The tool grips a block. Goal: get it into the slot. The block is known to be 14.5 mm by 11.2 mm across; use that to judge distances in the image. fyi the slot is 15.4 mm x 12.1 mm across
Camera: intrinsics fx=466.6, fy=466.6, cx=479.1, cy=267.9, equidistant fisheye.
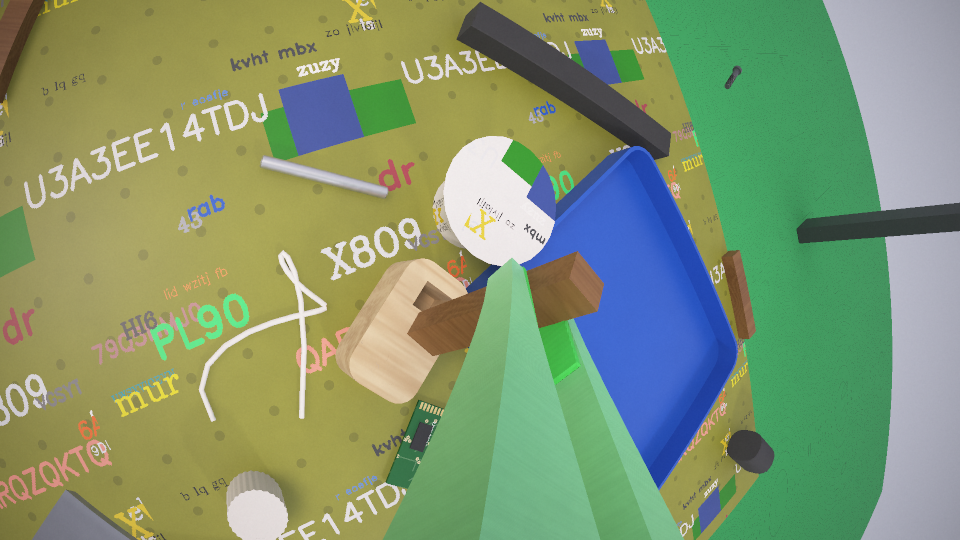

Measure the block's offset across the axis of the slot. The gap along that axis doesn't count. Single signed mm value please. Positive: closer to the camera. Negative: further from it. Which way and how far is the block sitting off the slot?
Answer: 6

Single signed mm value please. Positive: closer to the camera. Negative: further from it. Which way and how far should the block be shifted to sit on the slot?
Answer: -6

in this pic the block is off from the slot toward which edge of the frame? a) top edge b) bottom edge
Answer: b

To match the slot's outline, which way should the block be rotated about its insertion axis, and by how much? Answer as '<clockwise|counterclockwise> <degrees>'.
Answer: counterclockwise 6

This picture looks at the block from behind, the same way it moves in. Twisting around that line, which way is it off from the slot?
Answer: Clockwise.

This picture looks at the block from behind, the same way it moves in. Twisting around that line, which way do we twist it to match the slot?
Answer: Counterclockwise.

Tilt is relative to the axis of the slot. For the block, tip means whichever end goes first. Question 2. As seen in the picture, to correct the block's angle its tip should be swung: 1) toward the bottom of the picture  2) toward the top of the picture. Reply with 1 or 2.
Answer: 2

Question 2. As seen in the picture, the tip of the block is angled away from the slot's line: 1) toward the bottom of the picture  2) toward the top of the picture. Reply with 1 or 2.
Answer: 1

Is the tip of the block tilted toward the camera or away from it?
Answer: toward
